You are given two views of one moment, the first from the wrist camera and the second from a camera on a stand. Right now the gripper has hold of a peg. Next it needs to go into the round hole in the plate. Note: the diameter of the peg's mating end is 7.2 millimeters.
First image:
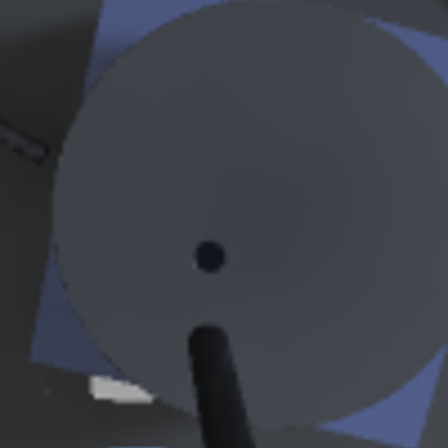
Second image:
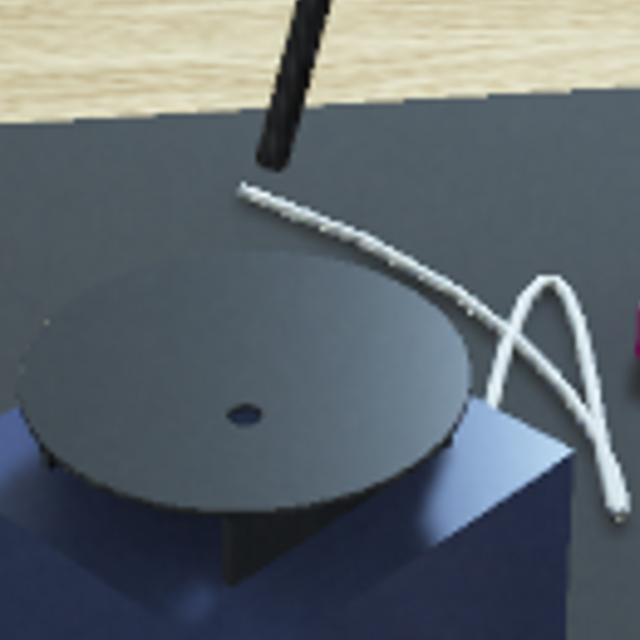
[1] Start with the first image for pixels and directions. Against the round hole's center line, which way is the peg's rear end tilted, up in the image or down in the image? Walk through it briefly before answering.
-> Tip at (208, 343)
30 mm back along its center line: (225, 427)
If it were straight, that would be at (194, 389)
The difference has a component of 39.4 px down in the image
At about 6.62 px/mm, that's 39.4 / 6.62 = 6.0 mm
Its rear end leans asin(6.0 / 30) = 12° that way, so its tip points up in the image
Answer: Down
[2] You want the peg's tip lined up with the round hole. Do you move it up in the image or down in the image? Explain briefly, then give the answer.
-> Tip at (208, 343), round hole at (208, 257)
Gap along the axis ≈ 65.0 mm
Pushed straight in, it lands at (225, 281)
Its miss has a component of 24.4 px down in the image
Scale that way ≈ 4.19 px/mm
Offset = 24.4 / 4.19 = 5.8 mm
Answer: Up
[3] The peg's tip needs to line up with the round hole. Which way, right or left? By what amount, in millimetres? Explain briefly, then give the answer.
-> Tip at (208, 343), round hole at (208, 257)
Gap along the axis ≈ 65.0 mm
Pushed straight in, it lands at (225, 281)
Its miss has a component of 16.6 px right
Scale that way ≈ 4.24 px/mm
Offset = 16.6 / 4.24 = 3.9 mm
Answer: 3.9 mm left
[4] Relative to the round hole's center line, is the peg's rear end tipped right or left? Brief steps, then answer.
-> Tip at (208, 343)
30 mm back along its center line: (225, 427)
If it were straight, that would be at (194, 389)
The difference has a component of 29.3 px right
At about 6.88 px/mm, that's 29.3 / 6.88 = 4.3 mm
Its rear end leans asin(4.3 / 30) = 8° that way, so its tip points left
Answer: Right
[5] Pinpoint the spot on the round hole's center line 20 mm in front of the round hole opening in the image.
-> (202, 270)
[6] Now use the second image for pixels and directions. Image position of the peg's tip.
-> (271, 162)
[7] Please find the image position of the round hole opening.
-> (245, 414)
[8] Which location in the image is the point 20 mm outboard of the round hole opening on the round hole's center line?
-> (243, 340)
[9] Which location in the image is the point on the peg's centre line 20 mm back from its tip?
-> (293, 80)
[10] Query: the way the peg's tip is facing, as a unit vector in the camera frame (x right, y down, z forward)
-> [-0.23, 0.85, 0.48]
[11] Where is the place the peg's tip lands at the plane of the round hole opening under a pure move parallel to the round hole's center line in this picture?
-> (276, 413)
